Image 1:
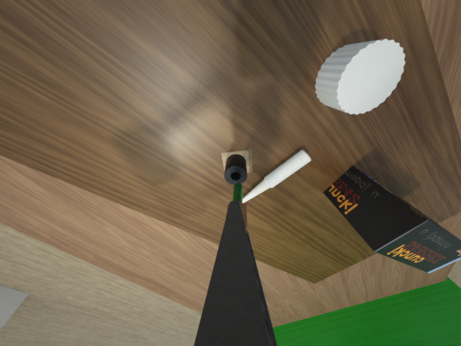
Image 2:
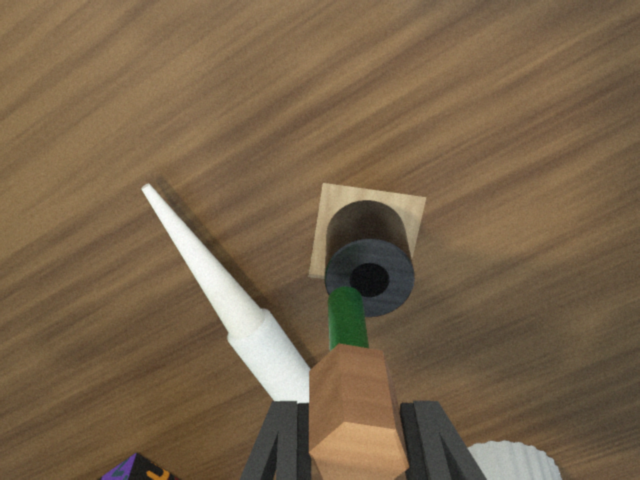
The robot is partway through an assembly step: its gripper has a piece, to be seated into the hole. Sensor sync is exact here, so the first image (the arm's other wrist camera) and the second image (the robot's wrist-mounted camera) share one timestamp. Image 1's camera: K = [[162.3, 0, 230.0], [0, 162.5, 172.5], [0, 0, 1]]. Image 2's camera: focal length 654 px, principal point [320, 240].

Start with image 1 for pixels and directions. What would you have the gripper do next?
Swing the piece's back end 2° away from the viewer, pivoting on its tip. Move the piece 2.1 mm to the left and 4.8 mm toward the viewer. Then guide it straight in.
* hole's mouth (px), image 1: [235, 176]
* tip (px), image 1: [238, 186]
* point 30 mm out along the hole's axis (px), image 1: [234, 202]
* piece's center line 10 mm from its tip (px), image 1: [237, 194]
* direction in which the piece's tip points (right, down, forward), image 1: [0.06, -0.54, 0.84]
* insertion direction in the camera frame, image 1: [0.04, -0.57, 0.82]
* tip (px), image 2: [345, 301]
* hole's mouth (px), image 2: [369, 280]
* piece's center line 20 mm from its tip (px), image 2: [350, 361]
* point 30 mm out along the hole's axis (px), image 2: [376, 367]
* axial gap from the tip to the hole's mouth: 7.4 mm
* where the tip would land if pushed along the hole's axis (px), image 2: [344, 283]
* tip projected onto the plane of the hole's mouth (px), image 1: [238, 180]
